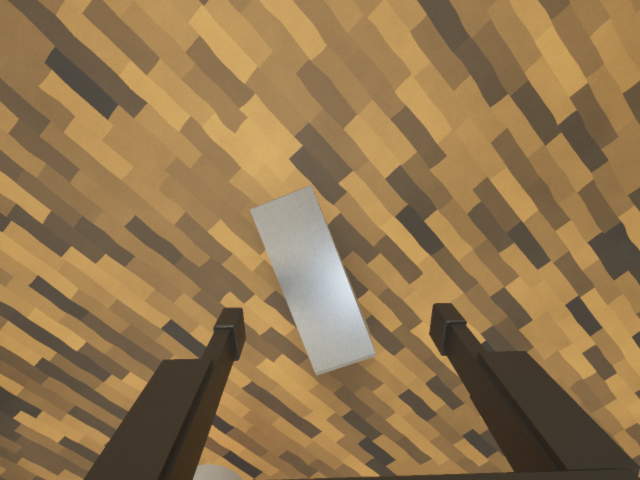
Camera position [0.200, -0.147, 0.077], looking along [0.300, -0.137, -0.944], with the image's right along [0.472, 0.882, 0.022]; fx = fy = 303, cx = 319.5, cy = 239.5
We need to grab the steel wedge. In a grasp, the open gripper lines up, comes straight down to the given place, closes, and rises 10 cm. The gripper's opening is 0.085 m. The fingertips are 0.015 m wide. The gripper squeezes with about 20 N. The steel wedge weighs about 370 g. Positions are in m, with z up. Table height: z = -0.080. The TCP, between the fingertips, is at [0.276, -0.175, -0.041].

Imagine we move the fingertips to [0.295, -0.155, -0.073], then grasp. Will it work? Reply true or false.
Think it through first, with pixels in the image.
Open fingertips: [305, 300] and [454, 296]
Their height above the table: 0.007 m
Way in: a finger hits the steel wedge at [303, 325].
Answer: false
